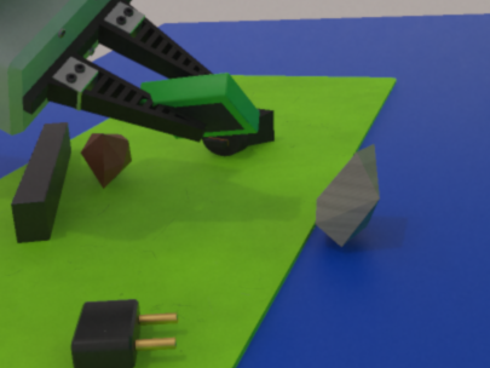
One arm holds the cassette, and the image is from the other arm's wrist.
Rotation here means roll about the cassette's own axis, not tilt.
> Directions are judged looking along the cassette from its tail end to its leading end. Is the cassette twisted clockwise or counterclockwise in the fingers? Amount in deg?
Clockwise, 25°
